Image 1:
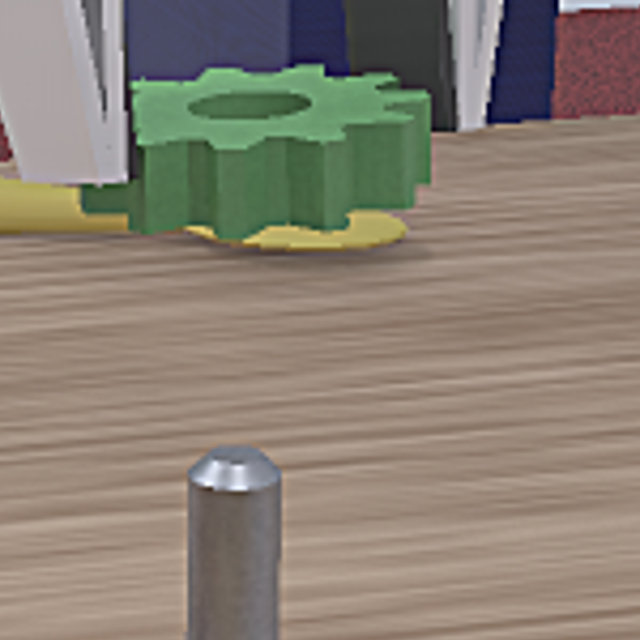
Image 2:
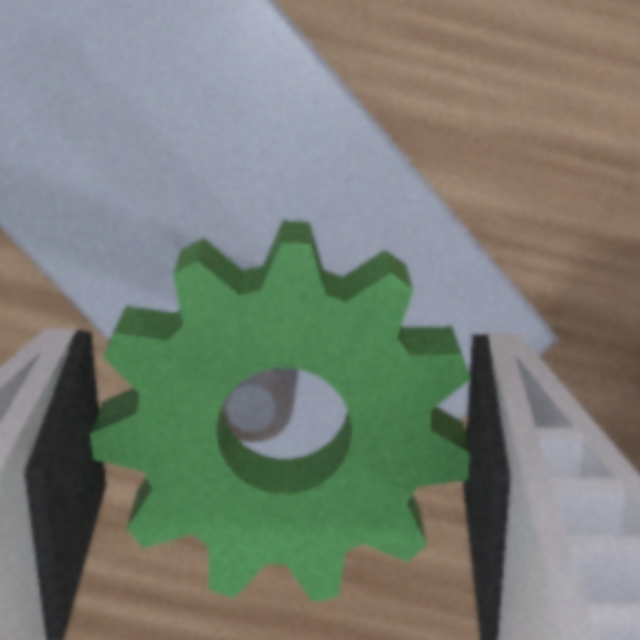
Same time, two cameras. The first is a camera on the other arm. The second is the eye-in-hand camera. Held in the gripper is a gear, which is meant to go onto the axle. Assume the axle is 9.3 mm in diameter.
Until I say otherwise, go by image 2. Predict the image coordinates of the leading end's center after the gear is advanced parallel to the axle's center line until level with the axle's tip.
(298, 312)

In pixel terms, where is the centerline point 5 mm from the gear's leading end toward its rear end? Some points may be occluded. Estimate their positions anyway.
(284, 419)

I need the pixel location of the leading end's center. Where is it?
(285, 399)

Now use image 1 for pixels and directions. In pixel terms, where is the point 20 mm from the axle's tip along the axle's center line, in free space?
(238, 262)

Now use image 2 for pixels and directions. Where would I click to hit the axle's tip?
(251, 408)

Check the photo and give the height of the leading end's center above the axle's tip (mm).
31

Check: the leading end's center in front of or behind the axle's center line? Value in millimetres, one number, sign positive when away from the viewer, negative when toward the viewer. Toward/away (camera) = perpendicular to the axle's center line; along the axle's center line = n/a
-12

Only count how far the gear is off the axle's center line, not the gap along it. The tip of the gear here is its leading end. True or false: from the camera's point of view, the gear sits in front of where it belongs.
True

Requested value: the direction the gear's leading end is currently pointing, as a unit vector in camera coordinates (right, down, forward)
[-0.03, -0.36, 0.93]

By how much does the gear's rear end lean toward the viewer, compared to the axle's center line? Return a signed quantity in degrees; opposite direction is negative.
-1

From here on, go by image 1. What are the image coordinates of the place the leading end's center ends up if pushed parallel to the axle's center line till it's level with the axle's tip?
(246, 500)

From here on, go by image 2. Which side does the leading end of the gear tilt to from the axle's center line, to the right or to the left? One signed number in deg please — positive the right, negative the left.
-3

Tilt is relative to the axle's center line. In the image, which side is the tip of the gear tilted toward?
Left

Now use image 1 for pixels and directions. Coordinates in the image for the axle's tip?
(235, 454)

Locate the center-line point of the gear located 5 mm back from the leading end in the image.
(250, 137)

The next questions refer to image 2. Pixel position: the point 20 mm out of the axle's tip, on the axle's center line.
(236, 472)

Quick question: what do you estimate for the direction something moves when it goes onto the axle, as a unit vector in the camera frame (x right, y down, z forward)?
[0.01, -0.33, 0.94]

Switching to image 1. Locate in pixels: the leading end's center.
(252, 190)

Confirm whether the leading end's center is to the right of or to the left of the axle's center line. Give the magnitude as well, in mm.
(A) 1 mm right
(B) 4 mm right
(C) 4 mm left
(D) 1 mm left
A

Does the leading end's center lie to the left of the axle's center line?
No
